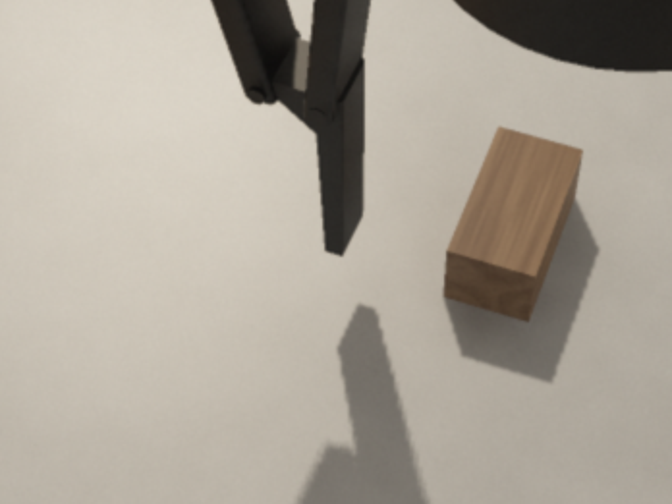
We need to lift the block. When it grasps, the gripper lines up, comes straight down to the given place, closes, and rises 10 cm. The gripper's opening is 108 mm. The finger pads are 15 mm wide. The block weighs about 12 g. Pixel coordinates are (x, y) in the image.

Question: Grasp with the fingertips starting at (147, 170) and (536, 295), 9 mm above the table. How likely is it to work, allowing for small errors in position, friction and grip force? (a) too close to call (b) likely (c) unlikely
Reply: c
